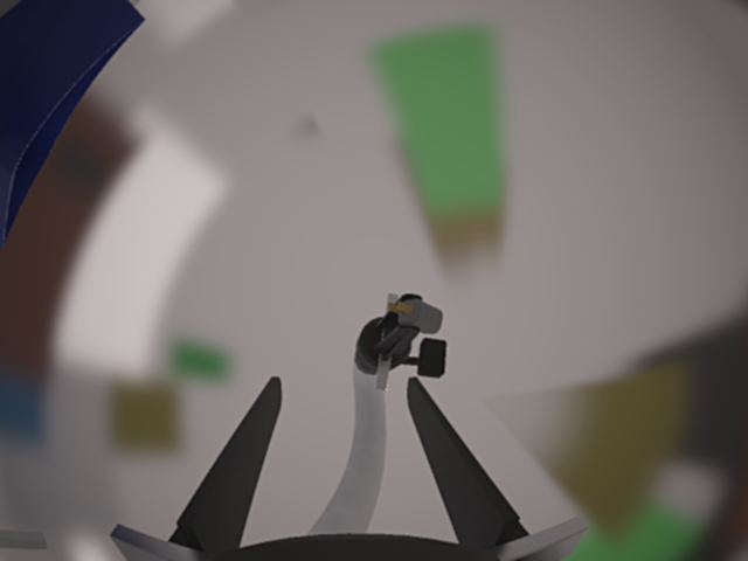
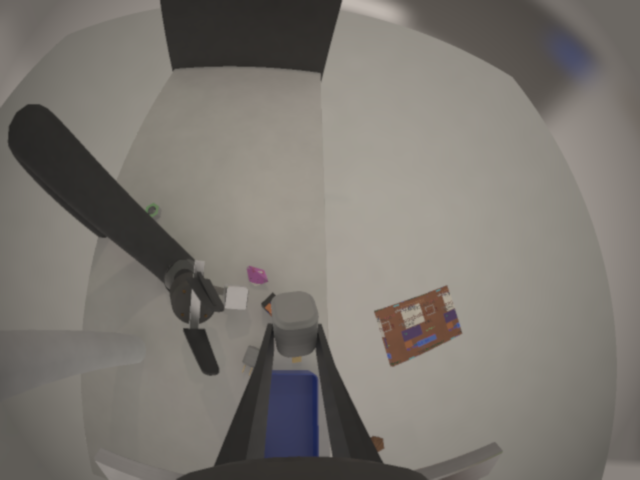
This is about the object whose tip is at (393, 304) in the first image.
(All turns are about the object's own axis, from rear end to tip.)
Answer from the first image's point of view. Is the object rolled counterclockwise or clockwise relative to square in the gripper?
clockwise

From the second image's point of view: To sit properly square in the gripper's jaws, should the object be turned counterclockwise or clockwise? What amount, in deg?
clockwise, 10 degrees

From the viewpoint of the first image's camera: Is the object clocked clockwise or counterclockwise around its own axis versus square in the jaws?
clockwise

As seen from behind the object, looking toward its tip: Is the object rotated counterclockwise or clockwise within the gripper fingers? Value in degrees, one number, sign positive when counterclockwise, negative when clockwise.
10
